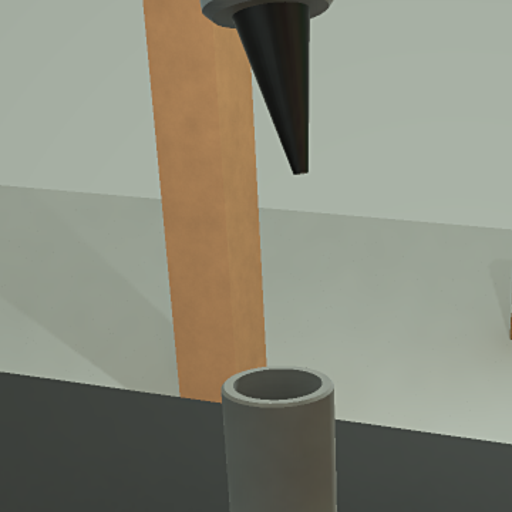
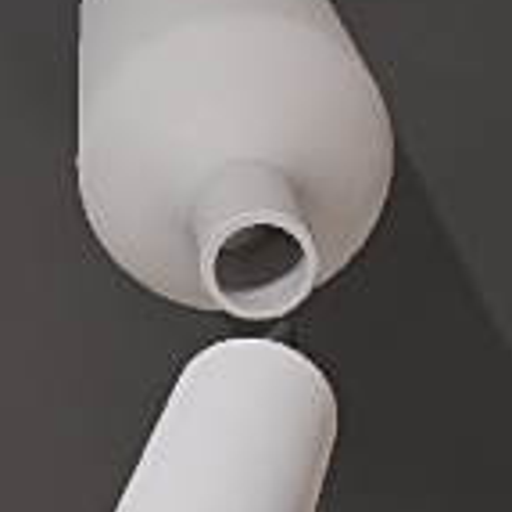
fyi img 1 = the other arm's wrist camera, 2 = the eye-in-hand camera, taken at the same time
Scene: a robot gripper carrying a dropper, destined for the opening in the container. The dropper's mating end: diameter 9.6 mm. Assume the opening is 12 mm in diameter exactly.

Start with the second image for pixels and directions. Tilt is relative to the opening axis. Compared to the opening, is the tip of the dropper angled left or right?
Right.
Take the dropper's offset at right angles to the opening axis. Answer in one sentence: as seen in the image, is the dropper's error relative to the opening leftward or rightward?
Its error is rightward.
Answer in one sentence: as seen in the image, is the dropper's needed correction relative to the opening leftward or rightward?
Its needed correction is leftward.
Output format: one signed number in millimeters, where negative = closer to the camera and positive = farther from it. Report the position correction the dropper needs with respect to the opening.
4.6
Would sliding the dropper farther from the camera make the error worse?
No
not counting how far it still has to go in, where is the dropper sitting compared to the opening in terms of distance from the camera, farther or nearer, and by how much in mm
nearer, 4.6 mm
